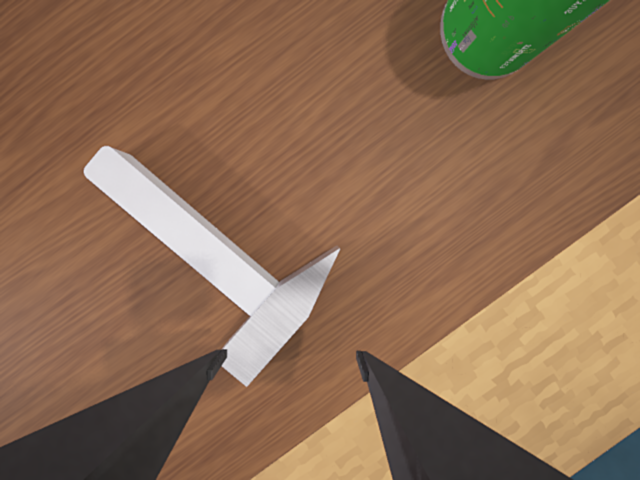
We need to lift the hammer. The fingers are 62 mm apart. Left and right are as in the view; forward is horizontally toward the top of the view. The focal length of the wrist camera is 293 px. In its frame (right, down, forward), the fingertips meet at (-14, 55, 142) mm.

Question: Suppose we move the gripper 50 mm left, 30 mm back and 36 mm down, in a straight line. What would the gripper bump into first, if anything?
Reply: Nothing
